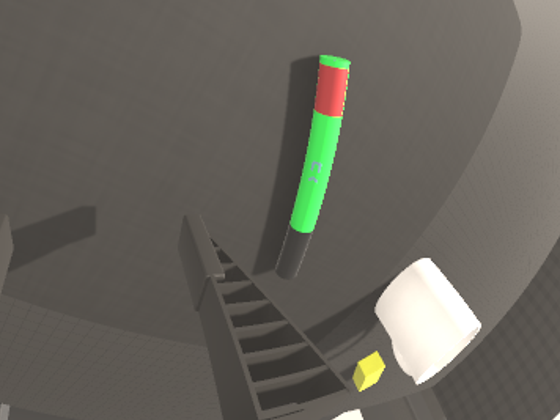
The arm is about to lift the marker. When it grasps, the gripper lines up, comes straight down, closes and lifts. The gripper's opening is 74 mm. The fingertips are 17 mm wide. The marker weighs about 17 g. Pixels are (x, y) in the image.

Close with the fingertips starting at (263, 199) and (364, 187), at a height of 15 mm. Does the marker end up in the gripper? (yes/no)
no
